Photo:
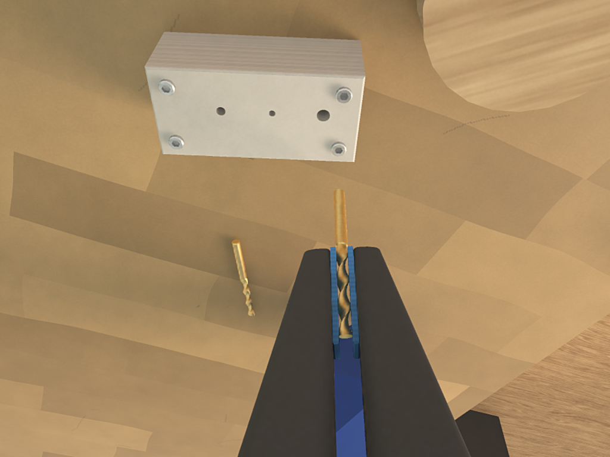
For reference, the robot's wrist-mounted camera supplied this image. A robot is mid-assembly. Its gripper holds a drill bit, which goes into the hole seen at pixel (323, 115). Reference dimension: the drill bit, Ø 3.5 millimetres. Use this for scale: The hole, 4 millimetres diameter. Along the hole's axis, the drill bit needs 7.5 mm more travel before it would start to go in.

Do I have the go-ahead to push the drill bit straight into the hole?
No. Move the drill bit 4.2 mm left and 23.4 mm towards the camera. Then push it straight in.
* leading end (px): (338, 192)
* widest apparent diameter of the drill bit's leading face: 11 px
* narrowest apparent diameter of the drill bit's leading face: 9 px
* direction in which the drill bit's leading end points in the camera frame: [0.02, -0.69, 0.72]
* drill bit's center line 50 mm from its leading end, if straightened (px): (344, 324)
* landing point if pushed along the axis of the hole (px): (338, 177)
